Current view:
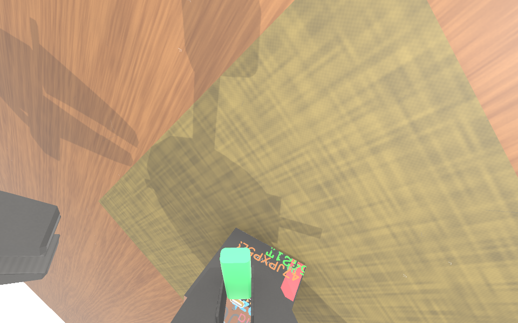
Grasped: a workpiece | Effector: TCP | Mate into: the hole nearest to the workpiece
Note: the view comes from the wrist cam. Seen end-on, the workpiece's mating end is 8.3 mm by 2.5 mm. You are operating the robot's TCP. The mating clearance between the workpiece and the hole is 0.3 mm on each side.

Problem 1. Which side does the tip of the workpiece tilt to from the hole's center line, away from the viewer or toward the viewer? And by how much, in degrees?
6° away
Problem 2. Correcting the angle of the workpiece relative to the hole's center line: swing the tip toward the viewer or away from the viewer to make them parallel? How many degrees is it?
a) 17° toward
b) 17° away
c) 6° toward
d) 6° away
c
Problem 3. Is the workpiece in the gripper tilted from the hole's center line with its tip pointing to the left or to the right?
Right
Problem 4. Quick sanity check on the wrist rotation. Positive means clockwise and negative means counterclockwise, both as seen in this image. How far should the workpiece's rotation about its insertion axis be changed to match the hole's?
28°
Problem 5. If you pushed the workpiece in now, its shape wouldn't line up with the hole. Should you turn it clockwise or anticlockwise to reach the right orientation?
Turn it clockwise.
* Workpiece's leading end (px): (240, 297)
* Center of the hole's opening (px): (237, 301)
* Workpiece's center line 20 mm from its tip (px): (238, 281)
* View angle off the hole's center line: 24°
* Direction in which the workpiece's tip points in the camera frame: [0.00, 0.78, 0.62]
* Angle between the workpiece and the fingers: 70°
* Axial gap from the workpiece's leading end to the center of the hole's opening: 4.9 mm
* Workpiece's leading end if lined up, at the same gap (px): (238, 298)
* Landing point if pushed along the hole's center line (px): (239, 301)
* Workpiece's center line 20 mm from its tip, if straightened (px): (245, 280)
